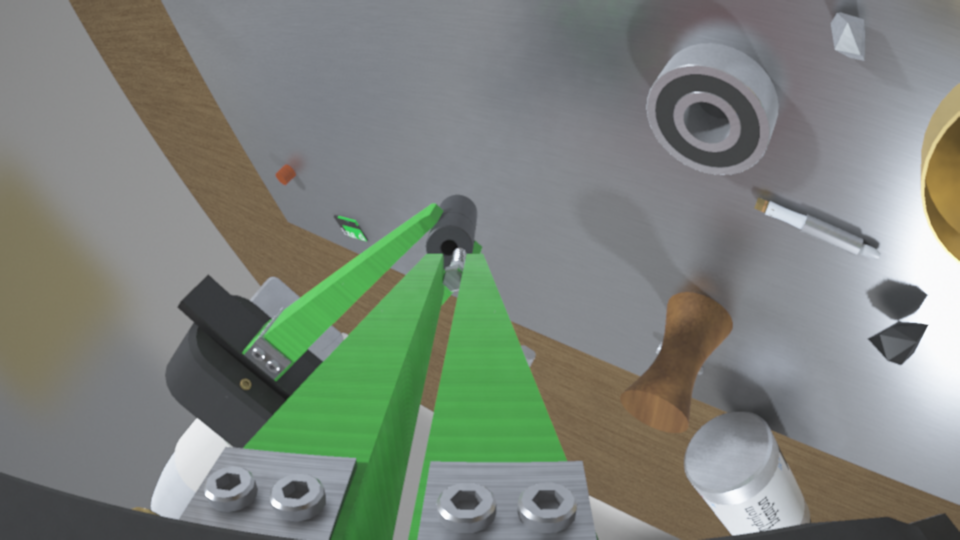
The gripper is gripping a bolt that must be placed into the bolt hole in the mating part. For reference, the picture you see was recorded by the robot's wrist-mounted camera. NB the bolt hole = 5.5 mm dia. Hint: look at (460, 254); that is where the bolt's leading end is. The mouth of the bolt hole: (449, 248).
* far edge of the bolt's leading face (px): (458, 260)
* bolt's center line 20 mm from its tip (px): (455, 277)
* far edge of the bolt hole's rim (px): (447, 256)
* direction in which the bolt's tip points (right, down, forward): [0.03, -0.34, 0.94]
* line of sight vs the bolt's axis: 18.8°
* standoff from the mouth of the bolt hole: 7.0 mm
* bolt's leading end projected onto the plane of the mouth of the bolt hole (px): (461, 246)
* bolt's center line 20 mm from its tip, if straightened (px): (455, 280)

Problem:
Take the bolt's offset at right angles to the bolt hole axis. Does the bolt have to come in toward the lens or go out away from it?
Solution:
out

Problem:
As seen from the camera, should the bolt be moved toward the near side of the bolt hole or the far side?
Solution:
far

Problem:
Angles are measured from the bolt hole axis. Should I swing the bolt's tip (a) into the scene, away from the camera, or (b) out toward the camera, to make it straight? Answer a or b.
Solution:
b

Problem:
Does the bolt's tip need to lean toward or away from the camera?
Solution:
It needs to lean toward the camera.

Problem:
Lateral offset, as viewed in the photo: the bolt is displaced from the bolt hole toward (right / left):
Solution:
Right

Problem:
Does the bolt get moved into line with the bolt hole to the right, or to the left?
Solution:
left
